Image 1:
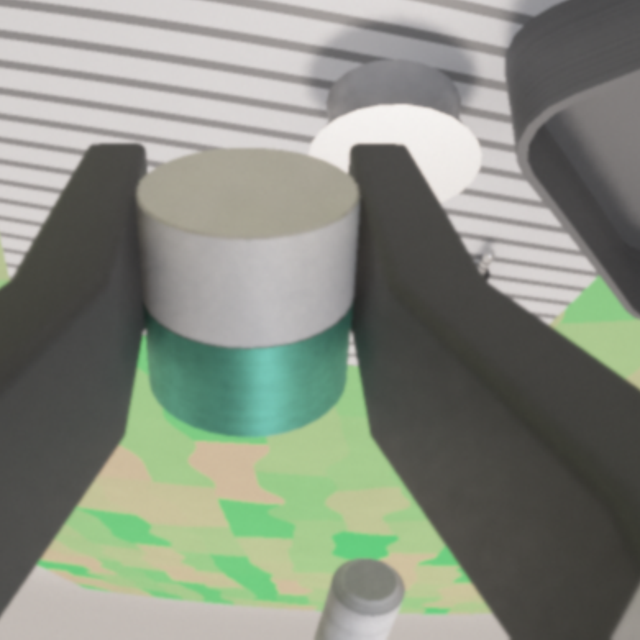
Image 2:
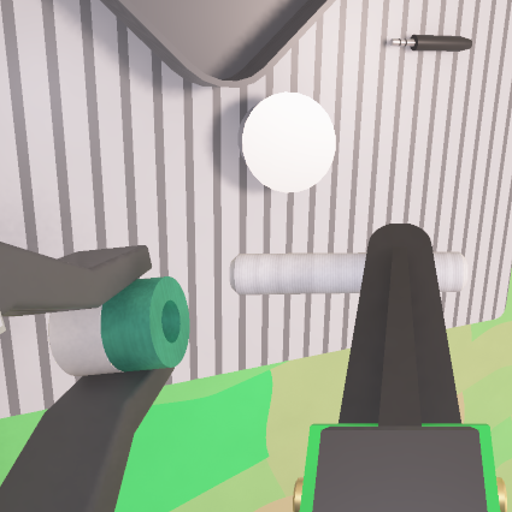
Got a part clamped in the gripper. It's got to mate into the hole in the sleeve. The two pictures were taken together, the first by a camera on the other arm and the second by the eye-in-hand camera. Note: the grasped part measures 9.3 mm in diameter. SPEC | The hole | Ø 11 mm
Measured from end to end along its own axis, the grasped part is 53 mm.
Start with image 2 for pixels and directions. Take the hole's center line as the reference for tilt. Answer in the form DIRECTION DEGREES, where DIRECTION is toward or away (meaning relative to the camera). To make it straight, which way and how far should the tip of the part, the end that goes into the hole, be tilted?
away 4.6

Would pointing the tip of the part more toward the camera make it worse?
Yes

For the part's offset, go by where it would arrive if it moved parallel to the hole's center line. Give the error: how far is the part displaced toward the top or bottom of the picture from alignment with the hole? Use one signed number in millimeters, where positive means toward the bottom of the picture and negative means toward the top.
-9.9 mm

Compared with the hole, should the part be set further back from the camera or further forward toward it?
Further back

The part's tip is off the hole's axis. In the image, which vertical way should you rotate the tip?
Down

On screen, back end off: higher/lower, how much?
Lower, 4.5°
